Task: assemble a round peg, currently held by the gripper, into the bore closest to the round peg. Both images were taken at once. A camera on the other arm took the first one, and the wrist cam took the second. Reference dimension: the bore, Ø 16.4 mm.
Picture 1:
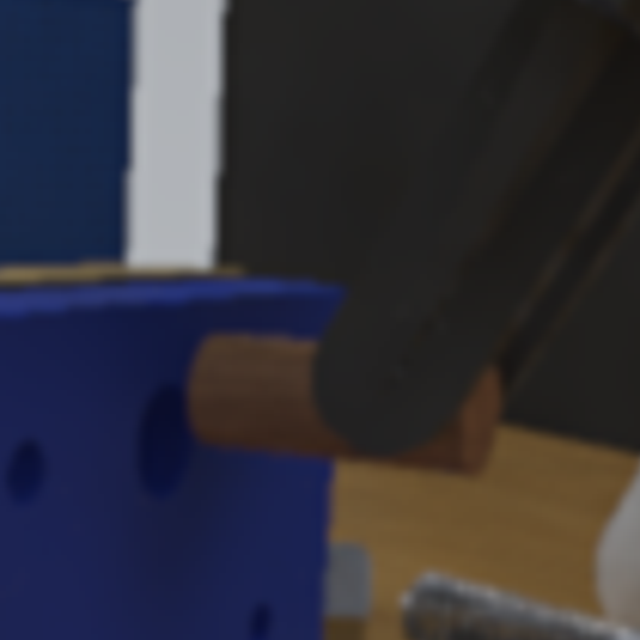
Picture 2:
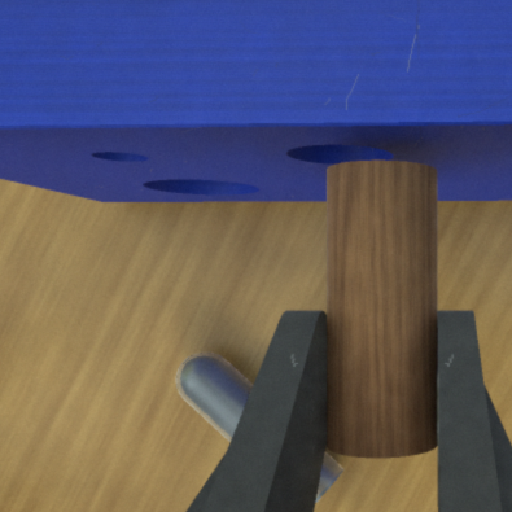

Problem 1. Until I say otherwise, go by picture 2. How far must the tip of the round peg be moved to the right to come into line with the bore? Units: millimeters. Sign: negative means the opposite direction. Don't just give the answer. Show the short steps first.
Tip at (382, 170), bore at (340, 155)
Gap along the axis ≈ 3.6 mm
Pushed straight in, it lands at (382, 146)
Its miss has a component of 41.8 px to the right
Scale that way ≈ 6.73 px/mm
Offset = 41.8 / 6.73 = 6.2 mm
So: -6.2
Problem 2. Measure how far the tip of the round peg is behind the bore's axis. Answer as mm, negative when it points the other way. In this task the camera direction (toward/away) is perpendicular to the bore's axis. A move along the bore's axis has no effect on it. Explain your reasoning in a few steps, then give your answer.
Picture 2: tip at (382, 170), bore at (340, 155)
Picture 1: tip at (215, 389), bore at (166, 441)
Let g be the gap along the axis, d the offset away from picture 2's camera, and s the offset to the right in picture 2
s ≈ 6.2 mm
In picture 2 it looks 2.0 mm out along the axis: 0.98 g + 0.18 d - 0.01 s = 2.0
In picture 1 it looks -8.1 mm across the axis (down is positive): 1.0 d - 0.04 s = -8.1
Solving: g = 3.5 mm, d = -7.9 mm
So: -7.9
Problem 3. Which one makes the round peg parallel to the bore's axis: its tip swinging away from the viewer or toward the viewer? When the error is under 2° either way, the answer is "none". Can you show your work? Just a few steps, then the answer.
Tip at (382, 170)
30 mm back along its center line: (382, 378)
If it were straight, that would be at (382, 378)
The difference has a component of 0.4 px toward the viewer
At about 0.99 px/mm, that's 0.4 / 0.99 = 0.4 mm
Its back end leans asin(0.4 / 30) = 1° that way, so its tip points away from the viewer
So: none
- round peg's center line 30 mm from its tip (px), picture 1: (413, 410)
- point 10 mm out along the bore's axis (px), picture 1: (230, 449)
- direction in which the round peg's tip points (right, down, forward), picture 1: [-0.85, -0.14, 0.51]
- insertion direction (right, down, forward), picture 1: [-0.85, -0.15, 0.51]
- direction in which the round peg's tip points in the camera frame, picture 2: [0.00, -1.00, 0.00]
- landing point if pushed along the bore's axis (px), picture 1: (193, 387)
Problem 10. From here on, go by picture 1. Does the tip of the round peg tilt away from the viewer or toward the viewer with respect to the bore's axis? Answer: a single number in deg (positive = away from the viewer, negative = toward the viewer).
0
